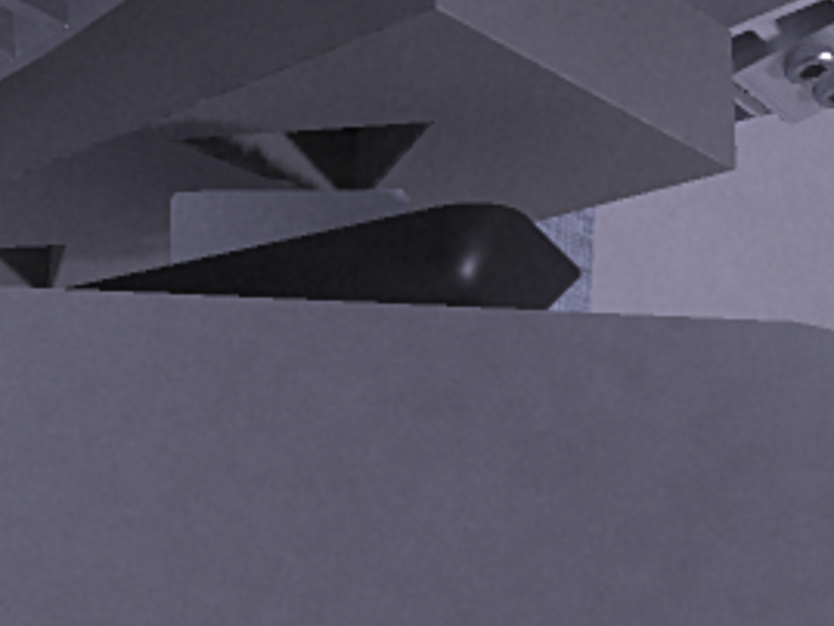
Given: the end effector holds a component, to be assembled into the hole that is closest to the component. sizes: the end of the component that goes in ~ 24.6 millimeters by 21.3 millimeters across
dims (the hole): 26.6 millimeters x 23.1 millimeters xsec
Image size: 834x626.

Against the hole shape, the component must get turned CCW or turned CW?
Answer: CCW
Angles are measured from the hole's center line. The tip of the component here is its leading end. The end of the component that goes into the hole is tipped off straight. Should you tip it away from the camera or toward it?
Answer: toward
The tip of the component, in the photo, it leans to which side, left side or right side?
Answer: left
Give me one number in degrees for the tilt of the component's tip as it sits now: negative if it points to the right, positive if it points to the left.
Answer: +4°
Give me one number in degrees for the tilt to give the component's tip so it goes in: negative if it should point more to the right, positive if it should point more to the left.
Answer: -4°
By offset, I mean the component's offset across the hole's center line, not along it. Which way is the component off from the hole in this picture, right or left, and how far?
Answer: Left, 3.1 mm
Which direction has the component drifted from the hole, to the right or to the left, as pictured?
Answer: It has drifted to the left.
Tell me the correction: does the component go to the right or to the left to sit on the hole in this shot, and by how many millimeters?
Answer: To the right, 3.1 millimeters
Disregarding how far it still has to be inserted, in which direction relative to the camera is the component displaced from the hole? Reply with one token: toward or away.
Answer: away
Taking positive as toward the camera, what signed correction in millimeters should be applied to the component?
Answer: +3.1 mm
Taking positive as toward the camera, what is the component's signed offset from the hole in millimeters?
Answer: -3.1 mm
